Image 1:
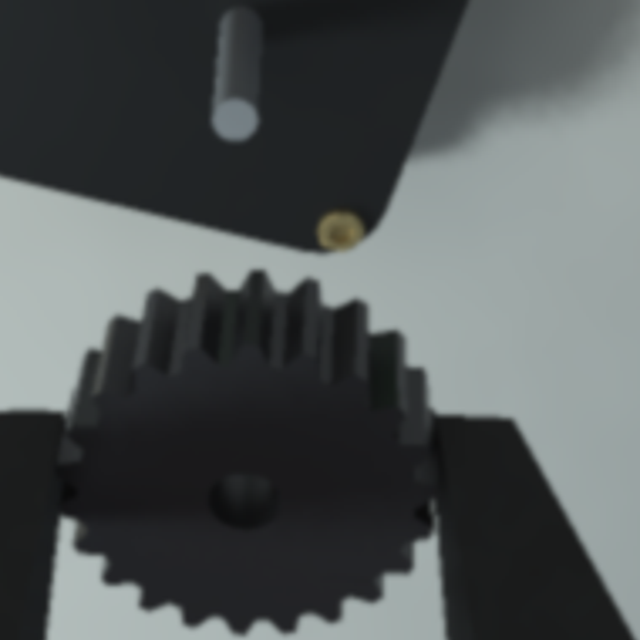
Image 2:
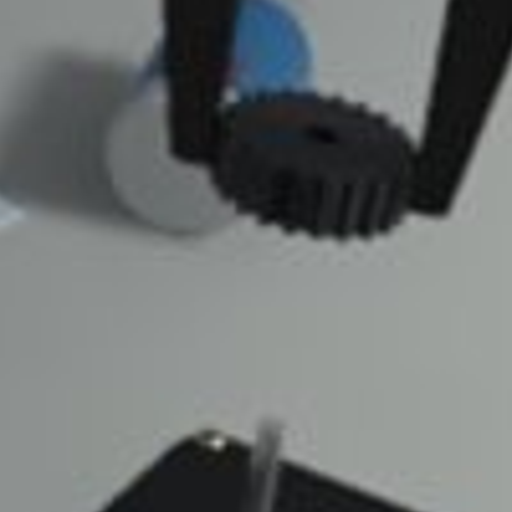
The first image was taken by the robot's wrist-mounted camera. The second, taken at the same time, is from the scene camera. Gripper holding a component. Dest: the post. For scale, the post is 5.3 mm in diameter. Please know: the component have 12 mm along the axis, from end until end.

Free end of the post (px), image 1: (235, 120)
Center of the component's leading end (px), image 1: (251, 424)
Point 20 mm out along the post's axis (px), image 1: (229, 208)
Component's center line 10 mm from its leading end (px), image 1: (245, 487)
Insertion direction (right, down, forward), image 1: [0.06, -0.69, 0.72]
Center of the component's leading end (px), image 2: (307, 192)
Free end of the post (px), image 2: (272, 424)
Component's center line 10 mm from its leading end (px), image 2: (318, 145)
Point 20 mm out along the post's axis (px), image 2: (291, 333)
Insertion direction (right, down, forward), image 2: [-0.16, 0.86, 0.48]
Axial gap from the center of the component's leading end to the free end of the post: 43.5 mm
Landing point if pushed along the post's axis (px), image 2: (267, 392)
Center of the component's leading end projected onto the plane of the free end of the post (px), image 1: (260, 205)

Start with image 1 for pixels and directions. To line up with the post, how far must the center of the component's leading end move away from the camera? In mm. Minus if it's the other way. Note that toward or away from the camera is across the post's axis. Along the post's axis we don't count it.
-11.3

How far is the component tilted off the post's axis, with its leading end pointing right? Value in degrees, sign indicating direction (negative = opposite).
2

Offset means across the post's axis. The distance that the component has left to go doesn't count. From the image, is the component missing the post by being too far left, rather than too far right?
No

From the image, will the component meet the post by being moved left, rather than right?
Yes

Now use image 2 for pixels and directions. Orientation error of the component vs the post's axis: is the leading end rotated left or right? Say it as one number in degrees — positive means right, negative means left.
-2
